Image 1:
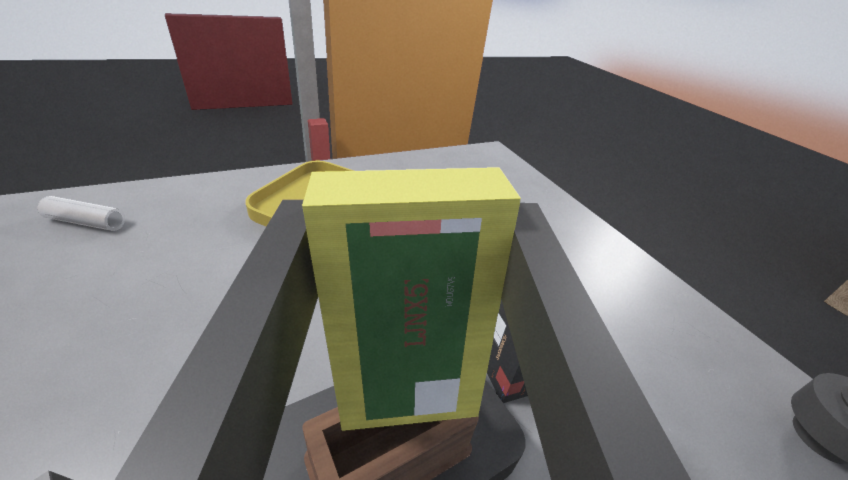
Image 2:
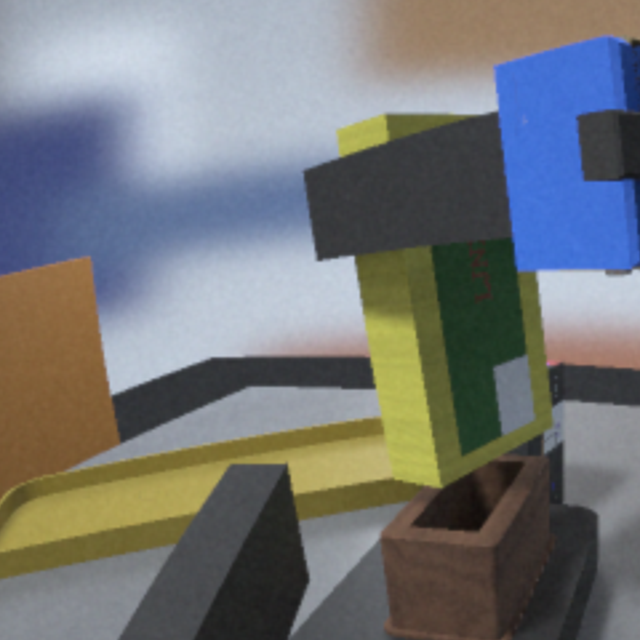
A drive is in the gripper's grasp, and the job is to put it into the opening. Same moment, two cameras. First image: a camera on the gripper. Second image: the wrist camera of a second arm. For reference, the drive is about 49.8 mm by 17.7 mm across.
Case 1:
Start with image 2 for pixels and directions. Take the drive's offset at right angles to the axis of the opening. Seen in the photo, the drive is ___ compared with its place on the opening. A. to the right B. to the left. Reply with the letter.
A

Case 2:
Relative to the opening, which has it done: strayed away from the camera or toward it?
away

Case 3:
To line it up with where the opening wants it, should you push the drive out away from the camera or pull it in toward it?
Pull in

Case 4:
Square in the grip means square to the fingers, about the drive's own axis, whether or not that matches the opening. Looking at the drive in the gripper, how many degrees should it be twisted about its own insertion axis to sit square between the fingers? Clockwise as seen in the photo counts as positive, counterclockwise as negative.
6°

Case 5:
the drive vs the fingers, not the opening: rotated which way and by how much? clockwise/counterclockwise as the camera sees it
counterclockwise, 6°

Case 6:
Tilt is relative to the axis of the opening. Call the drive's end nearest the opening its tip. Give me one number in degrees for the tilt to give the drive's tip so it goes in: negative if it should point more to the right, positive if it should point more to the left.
+5°

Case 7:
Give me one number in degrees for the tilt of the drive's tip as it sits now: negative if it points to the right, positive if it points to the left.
-5°

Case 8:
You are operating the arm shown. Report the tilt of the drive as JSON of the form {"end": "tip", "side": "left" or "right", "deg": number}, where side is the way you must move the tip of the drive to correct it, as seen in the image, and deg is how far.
{"end": "tip", "side": "left", "deg": 5}

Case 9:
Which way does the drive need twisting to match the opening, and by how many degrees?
Counterclockwise, 23°

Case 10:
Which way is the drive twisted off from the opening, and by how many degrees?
Clockwise, 23°

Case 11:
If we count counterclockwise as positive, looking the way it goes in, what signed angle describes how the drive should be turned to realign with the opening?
23°
